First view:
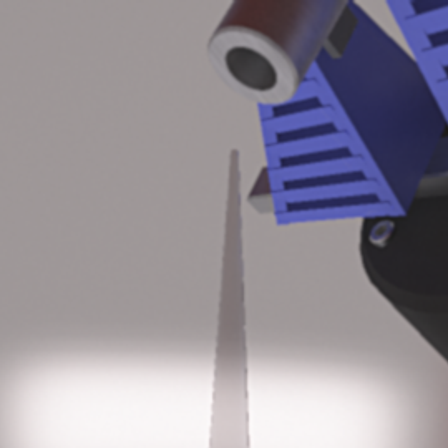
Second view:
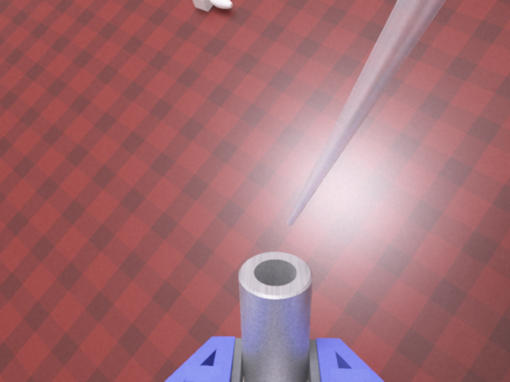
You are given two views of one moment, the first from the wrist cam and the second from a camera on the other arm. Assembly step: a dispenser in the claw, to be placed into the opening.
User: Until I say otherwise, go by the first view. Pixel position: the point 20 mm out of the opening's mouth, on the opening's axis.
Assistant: (181, 186)
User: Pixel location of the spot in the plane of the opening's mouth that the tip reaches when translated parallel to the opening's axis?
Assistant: (275, 81)
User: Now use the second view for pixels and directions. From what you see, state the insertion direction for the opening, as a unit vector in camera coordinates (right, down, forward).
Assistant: [0.02, 0.89, 0.45]
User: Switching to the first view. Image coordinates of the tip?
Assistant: (234, 151)
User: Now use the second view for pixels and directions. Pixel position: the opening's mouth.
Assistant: (275, 272)
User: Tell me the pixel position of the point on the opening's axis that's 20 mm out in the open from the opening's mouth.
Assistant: (275, 171)
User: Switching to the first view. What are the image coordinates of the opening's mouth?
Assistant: (251, 69)
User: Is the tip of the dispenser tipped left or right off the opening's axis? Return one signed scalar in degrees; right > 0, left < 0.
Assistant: -23
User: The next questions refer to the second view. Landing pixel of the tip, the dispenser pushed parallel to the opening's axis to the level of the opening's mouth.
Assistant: (288, 282)
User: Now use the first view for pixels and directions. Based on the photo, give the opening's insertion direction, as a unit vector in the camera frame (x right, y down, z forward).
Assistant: [0.46, -0.85, 0.26]
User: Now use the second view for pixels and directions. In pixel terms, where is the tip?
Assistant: (289, 223)
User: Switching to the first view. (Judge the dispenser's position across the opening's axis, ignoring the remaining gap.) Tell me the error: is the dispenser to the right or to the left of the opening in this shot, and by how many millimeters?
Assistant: To the right, 3.6 millimeters
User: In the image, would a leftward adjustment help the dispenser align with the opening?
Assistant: Yes
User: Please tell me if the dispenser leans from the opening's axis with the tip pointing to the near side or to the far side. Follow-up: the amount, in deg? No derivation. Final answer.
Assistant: 11° to the far side
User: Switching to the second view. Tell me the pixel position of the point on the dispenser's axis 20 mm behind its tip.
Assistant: (347, 125)
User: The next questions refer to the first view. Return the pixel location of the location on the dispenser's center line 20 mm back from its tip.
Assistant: (232, 288)
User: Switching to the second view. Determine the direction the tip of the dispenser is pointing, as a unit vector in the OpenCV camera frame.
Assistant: [-0.32, 0.69, 0.65]
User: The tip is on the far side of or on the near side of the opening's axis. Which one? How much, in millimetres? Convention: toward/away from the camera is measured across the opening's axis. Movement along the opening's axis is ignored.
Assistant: 2.8 mm to the near side
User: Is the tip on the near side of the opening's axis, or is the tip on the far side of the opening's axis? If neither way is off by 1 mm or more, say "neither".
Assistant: near side
